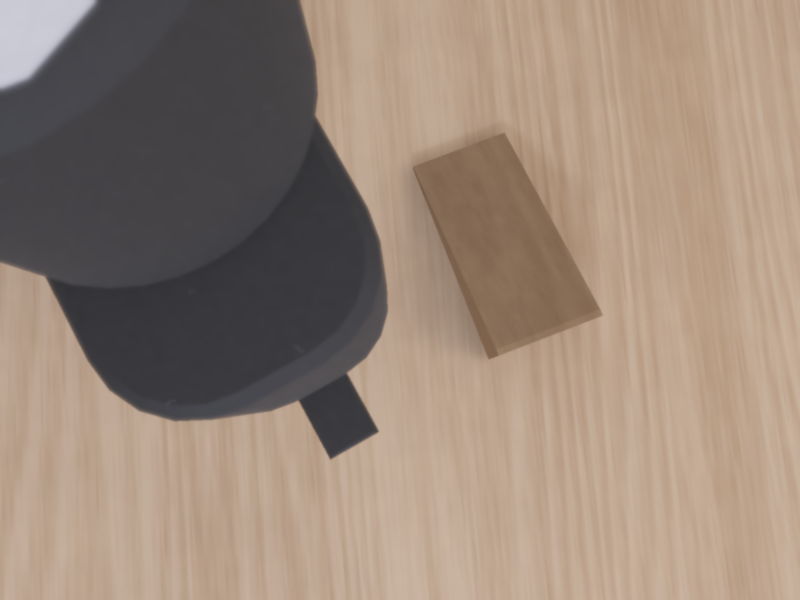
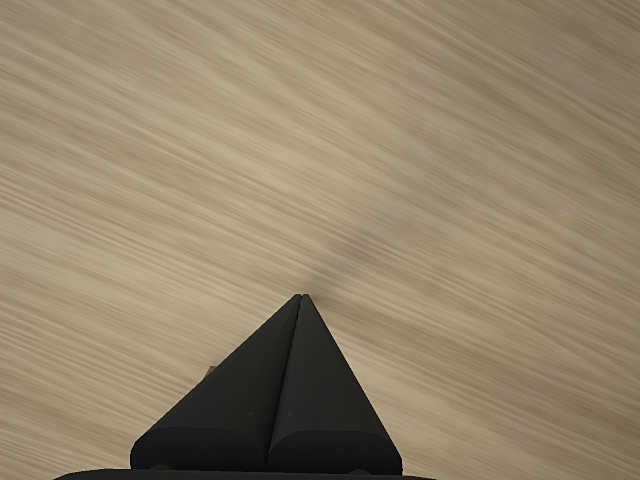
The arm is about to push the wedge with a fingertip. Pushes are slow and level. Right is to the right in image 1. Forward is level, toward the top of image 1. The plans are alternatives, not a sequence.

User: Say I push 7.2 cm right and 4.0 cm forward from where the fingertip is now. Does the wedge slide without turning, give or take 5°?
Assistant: No.

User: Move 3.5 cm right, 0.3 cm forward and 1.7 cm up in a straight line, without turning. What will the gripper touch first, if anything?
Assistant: Nothing

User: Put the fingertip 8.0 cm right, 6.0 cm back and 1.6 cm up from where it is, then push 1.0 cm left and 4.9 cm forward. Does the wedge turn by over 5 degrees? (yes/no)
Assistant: no
